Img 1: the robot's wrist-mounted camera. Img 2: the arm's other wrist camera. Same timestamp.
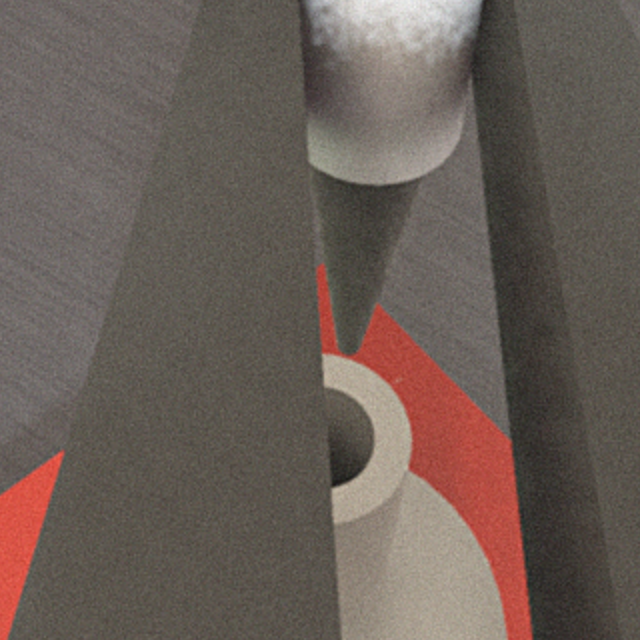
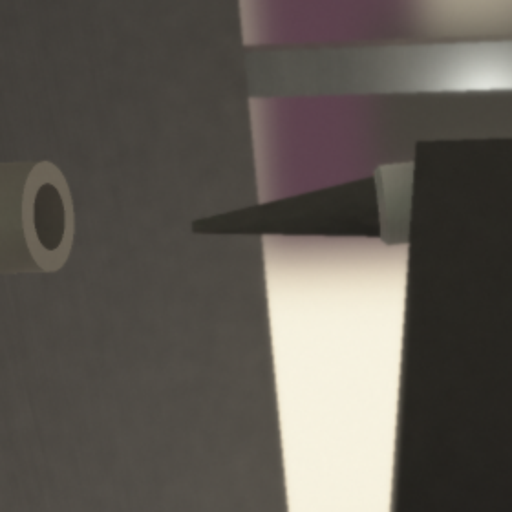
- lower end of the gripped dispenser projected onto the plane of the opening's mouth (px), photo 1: (336, 453)
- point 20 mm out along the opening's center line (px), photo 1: (328, 336)
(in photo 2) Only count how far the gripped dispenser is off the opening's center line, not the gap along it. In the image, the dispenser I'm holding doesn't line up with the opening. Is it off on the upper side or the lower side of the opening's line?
lower
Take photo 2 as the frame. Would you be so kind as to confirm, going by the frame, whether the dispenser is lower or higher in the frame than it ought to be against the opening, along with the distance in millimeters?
Lower, 2.2 mm
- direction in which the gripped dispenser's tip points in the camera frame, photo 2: [-0.99, 0.11, -0.03]
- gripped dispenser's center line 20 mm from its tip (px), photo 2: (326, 212)
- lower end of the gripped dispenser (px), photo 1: (348, 345)
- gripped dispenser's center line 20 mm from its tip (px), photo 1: (364, 192)
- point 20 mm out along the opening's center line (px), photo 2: (181, 212)
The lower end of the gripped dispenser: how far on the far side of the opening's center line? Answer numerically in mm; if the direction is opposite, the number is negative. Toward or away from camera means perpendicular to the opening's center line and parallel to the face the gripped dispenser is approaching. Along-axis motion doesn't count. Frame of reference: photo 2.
0.2
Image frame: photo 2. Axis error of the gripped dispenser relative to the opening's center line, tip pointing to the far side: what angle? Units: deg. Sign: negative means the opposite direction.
-4
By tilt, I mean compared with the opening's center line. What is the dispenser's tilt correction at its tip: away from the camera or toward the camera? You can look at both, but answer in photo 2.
The tip needs 4° away from the camera.
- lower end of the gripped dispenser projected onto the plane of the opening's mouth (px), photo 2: (51, 231)
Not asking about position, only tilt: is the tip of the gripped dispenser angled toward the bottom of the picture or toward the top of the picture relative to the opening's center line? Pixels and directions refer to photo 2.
down
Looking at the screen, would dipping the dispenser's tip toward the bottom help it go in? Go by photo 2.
No
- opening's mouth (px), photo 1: (319, 436)
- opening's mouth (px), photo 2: (49, 216)
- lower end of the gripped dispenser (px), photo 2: (193, 227)
